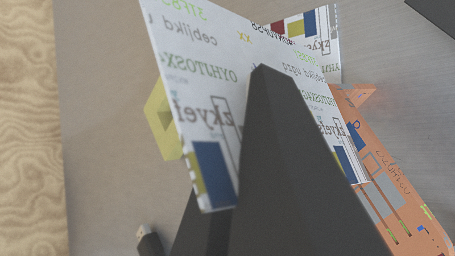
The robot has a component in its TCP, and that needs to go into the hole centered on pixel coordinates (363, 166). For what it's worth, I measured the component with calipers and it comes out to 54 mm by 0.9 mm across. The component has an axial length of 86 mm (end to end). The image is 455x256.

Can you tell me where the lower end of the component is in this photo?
(338, 112)

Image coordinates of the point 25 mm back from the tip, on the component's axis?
(308, 105)

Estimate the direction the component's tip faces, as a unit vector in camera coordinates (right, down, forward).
[0.54, 0.10, 0.83]

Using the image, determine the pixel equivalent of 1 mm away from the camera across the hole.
2.4

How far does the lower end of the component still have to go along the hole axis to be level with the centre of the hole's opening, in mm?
1.3 mm

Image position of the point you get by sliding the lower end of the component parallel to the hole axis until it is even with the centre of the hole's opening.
(341, 111)

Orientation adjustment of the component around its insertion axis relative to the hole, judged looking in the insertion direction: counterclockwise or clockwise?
counterclockwise

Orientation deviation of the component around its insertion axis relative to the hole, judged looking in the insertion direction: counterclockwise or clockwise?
clockwise

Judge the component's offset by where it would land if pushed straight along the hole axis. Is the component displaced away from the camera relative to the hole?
Yes

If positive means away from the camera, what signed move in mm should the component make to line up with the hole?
-5.4 mm

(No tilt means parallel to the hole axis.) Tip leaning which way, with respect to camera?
Away from the camera.

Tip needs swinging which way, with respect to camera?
Toward the camera.

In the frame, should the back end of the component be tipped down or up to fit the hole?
down

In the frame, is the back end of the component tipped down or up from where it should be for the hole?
up

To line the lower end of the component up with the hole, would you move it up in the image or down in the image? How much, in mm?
20.5 mm down

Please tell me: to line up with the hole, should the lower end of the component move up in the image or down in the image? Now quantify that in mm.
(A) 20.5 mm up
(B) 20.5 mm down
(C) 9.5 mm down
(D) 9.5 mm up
B
